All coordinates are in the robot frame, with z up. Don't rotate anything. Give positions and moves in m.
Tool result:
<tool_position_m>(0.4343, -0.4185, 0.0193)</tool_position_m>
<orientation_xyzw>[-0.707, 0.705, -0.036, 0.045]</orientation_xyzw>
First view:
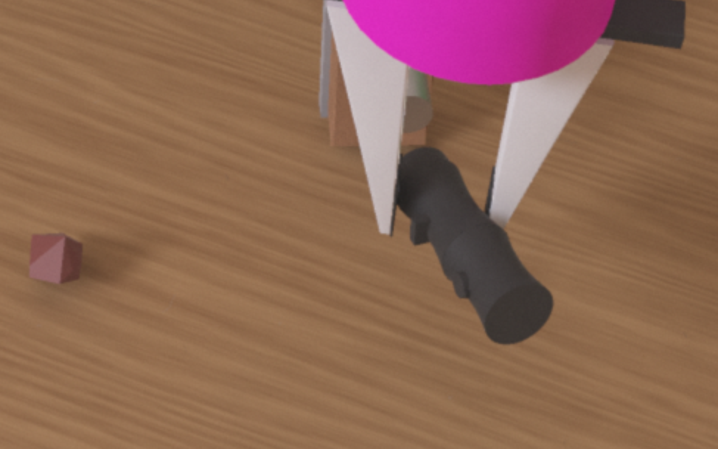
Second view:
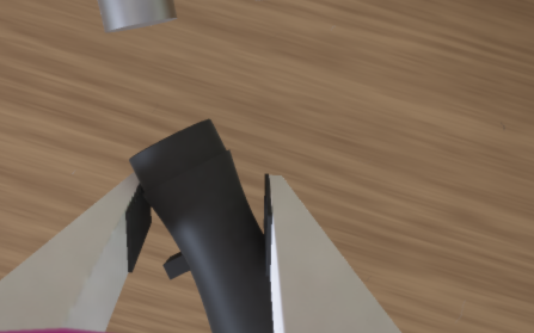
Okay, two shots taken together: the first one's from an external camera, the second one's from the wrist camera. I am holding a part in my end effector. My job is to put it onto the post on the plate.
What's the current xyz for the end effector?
(0.4343, -0.4185, 0.0193)
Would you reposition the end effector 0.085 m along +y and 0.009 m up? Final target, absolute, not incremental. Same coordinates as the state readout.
(0.4343, -0.3335, 0.0283)
